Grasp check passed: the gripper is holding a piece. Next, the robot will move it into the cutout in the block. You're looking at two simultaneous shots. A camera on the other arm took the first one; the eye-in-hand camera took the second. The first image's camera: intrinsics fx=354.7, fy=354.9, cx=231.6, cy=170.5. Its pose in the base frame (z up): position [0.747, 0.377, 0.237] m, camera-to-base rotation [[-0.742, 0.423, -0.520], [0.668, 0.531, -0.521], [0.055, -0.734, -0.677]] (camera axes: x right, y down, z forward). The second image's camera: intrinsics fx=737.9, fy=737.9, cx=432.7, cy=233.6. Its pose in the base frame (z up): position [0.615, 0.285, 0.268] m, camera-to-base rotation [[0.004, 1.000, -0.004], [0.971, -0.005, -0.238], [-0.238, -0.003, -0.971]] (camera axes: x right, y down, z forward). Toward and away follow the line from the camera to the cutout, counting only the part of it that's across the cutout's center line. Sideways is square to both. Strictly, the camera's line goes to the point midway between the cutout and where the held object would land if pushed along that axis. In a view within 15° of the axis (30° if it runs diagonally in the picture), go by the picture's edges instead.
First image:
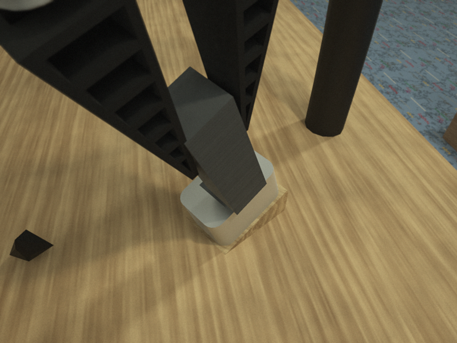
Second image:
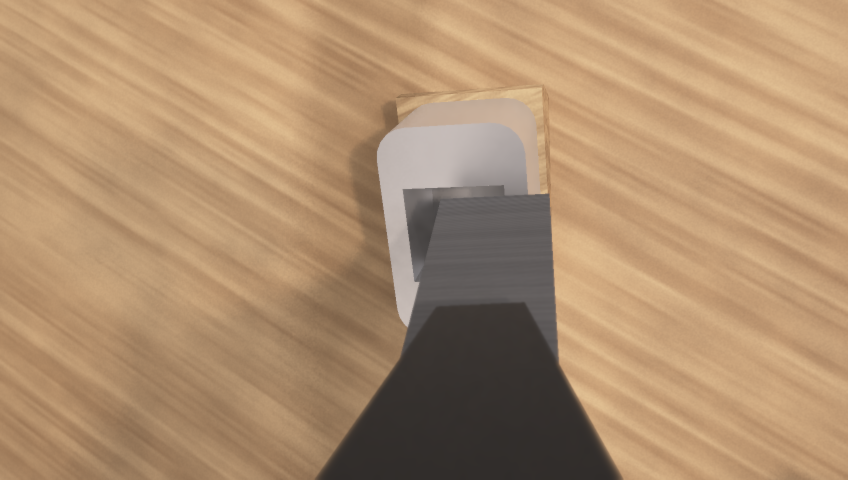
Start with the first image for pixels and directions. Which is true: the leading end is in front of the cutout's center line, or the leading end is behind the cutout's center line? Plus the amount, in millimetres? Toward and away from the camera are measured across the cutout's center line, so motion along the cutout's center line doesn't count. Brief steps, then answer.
The first image: leading end at (237, 186), cutout at (226, 182)
The second image: leading end at (498, 244), cutout at (457, 235)
Let g be the gap along the axis, d the offset away from the first image's camera, and s the offset to the right in the first image
s ≈ 5.9 mm
In the first image it looks -5.8 mm out along the axis: 0.55 g + 0.84 d - 0.02 s = -5.8
In the second image it looks 11.7 mm across the axis (right is positive): -0.99 d - 0.11 s = 11.7
Solving: g = 8.7 mm, d = -12.5 mm
Answer: in front, 12.5 mm

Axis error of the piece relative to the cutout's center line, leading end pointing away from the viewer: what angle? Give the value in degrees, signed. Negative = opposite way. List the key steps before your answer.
If it were straight, the piece would be seen about 32° from end-on
It's seen about 25° from end-on
Its tail end leans 32 - 25 = 7° toward the viewer, so its leading end points away from the viewer
Answer: 7

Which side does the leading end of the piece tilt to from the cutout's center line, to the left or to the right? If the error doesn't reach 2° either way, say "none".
right

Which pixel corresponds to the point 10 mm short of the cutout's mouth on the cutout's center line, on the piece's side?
(223, 175)

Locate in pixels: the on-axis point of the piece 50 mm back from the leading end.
(218, 155)

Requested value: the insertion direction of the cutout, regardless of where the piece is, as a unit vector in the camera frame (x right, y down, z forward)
[0.21, 0.53, 0.82]

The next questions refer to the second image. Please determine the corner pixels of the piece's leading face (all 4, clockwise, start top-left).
(440, 198), (549, 193), (553, 287), (450, 290)

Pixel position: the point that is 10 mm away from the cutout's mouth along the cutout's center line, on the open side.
(451, 247)

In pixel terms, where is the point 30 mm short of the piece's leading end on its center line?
(493, 299)

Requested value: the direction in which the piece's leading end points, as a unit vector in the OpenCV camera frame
[0.12, -0.46, 0.88]

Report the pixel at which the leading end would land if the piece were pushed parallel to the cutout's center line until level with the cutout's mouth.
(501, 233)

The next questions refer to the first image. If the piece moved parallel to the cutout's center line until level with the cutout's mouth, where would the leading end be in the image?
(239, 191)

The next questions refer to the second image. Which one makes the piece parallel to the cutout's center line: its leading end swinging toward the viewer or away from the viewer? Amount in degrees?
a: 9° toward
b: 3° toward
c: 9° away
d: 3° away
d

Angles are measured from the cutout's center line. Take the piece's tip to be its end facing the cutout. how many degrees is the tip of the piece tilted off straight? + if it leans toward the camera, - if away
+3°

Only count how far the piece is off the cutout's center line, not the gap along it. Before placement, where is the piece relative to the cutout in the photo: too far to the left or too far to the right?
It's too far to the right.

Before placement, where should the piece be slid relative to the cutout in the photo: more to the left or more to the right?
It should be slid more to the left.
